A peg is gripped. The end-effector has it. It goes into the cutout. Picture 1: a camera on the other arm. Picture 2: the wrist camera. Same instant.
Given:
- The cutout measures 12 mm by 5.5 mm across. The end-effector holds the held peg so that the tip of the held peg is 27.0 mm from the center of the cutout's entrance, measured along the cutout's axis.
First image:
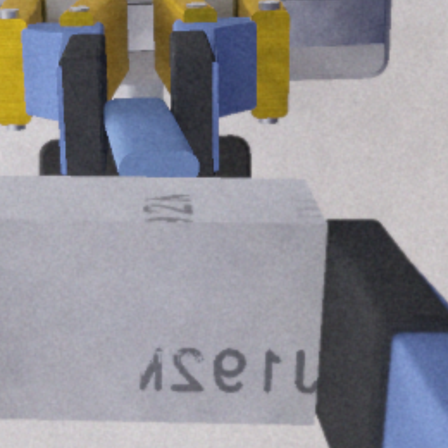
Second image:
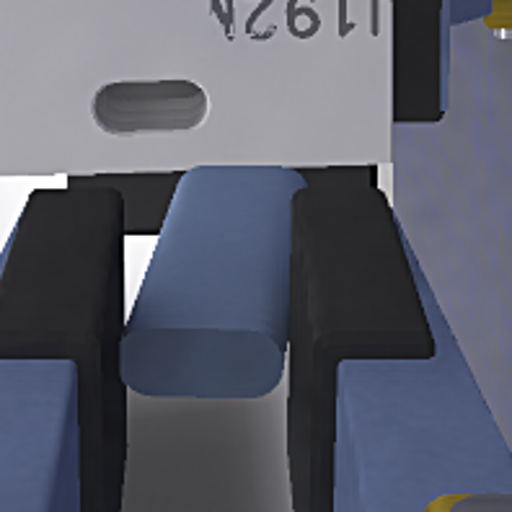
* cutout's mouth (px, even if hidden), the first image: (85, 234)
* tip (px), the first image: (159, 168)
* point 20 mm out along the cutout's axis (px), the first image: (93, 185)
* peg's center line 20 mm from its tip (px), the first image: (143, 132)
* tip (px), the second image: (242, 193)
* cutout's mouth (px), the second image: (150, 106)
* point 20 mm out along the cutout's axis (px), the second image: (143, 167)
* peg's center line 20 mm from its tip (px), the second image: (219, 284)
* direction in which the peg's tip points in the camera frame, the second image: [0.11, -0.30, 0.95]
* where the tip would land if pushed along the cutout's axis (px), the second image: (237, 107)
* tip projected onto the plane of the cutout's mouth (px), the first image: (162, 232)

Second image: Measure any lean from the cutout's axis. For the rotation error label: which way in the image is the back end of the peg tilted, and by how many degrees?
Left, 6°

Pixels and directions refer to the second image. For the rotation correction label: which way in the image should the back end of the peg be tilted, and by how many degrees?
Right, 6°

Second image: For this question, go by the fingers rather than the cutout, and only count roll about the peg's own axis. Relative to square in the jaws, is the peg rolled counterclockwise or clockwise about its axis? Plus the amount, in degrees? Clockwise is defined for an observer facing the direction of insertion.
2 deg counterclockwise

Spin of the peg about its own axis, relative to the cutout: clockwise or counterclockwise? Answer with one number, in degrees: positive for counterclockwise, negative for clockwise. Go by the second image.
0

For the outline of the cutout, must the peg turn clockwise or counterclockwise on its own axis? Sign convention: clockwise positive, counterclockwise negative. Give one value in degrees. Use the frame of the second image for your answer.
0

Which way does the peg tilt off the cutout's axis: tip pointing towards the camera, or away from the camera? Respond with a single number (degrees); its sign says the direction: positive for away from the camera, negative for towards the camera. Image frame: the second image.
-1
